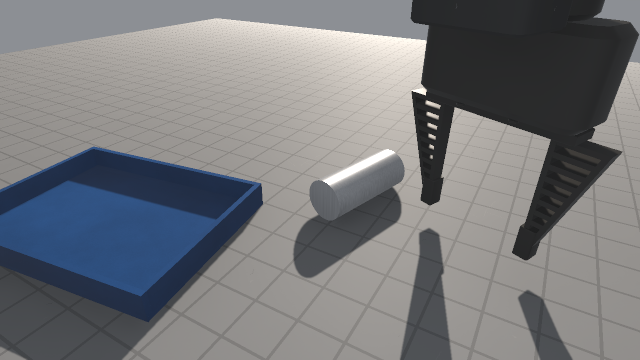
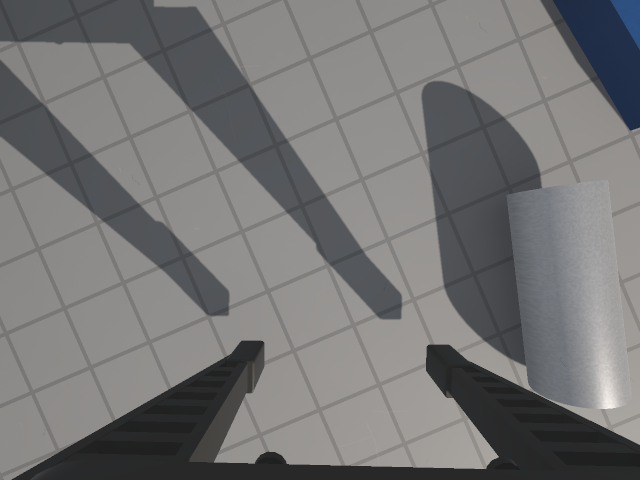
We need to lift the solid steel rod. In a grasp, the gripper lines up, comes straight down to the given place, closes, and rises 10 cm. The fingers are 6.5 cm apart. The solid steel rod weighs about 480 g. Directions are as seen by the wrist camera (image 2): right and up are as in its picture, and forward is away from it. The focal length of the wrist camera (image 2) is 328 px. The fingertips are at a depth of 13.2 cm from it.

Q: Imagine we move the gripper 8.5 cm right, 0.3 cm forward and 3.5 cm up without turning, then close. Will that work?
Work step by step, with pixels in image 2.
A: Open fingertips: [470, 267] and [628, 270]
Their height above the table: 0.8 cm
Way in: clear.
The fingers overlap it by 2.4 cm from their tips.
Width at the pads: 3.3 cm
Once gripped, the pads press on it about 10° from head-on.
Weight: about 480 g
Center of mass: [564, 288], 0.7 cm horizontally from the middle of where it's gripped
The pads can hold that.
Answer: Yes
